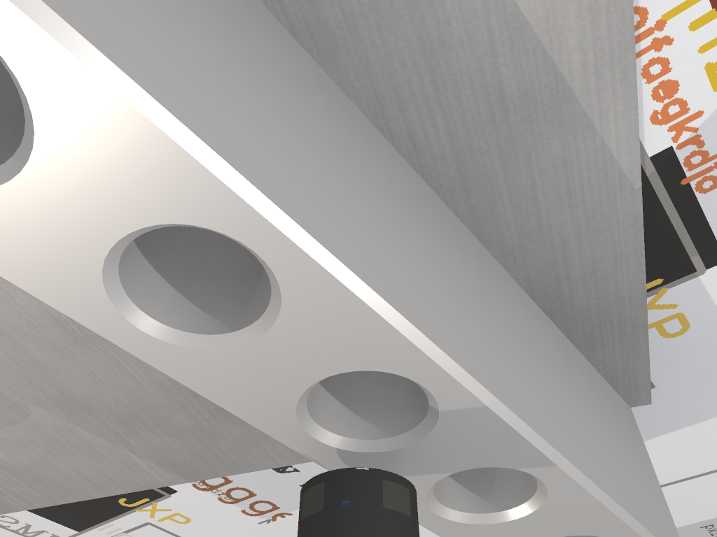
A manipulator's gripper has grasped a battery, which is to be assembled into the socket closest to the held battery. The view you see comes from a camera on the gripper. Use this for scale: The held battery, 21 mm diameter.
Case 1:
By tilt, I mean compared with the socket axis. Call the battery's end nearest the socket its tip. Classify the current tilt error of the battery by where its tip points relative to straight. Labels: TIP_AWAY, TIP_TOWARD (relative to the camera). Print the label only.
TIP_TOWARD
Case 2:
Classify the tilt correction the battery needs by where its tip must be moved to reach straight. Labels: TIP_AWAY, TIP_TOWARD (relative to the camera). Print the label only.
TIP_AWAY
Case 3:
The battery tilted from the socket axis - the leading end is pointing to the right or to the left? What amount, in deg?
left, 1°
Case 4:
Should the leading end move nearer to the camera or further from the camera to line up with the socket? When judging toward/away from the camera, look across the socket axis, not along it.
nearer
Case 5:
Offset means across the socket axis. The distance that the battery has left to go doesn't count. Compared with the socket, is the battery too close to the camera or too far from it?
Too far
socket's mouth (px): (367, 414)
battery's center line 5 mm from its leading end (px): (358, 520)
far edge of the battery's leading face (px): (358, 516)
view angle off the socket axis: 56°
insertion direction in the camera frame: [0.02, -0.68, 0.74]
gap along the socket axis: 8 mm
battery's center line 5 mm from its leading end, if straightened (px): (357, 519)
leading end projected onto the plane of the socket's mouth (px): (359, 452)
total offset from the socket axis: 13 mm
